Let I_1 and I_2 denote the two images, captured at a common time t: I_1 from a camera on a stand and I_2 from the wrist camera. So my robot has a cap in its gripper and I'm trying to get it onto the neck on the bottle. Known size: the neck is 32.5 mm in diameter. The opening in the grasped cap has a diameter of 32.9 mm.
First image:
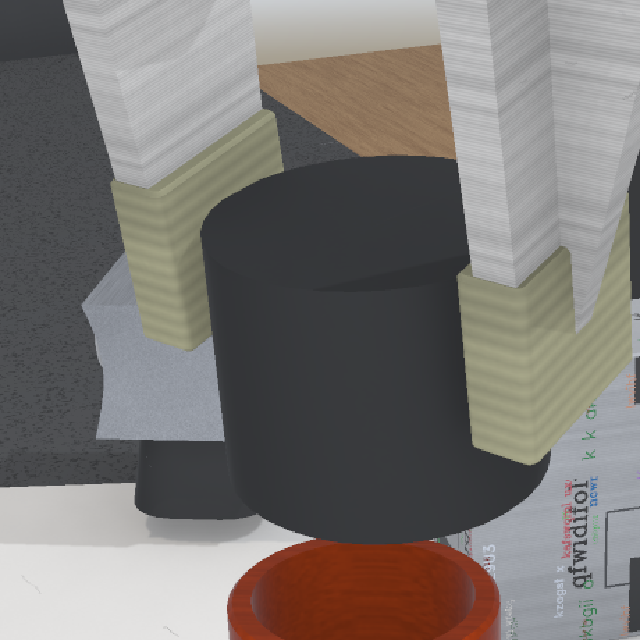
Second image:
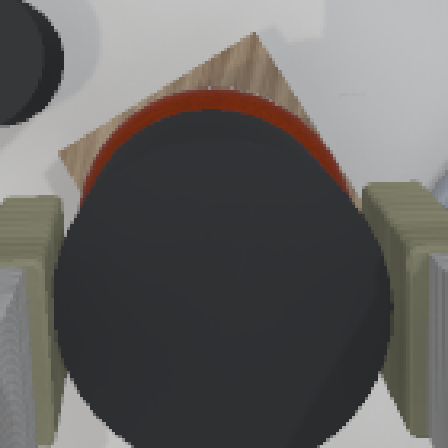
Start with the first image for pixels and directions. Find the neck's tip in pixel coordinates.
(362, 594)

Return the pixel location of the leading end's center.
(388, 456)

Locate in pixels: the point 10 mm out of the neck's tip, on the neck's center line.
(359, 519)

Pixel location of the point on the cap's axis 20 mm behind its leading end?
(378, 302)

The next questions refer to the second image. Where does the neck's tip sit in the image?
(210, 255)

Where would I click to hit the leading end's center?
(212, 238)

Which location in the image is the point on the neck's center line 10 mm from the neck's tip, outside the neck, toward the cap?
(209, 266)

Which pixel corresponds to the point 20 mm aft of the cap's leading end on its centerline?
(216, 279)

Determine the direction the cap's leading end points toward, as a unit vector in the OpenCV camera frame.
[0.09, -0.03, 1.00]

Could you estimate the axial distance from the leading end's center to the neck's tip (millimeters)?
16

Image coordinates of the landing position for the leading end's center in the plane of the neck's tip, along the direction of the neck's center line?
(213, 222)

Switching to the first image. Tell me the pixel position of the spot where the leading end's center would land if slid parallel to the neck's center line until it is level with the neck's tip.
(392, 577)

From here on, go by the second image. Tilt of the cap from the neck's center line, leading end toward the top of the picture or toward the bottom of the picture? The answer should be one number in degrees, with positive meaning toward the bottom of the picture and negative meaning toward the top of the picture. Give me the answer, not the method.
-5

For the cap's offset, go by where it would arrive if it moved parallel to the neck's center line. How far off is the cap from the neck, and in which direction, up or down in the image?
5 mm up

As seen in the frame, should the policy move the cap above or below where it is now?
Below

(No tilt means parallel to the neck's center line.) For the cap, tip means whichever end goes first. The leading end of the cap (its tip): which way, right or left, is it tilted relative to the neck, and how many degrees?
Left, 2°
